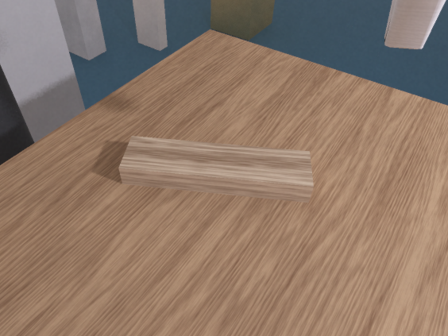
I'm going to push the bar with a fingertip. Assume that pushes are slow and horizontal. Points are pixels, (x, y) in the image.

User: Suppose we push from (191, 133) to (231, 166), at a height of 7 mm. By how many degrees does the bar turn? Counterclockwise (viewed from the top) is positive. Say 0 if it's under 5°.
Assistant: -10
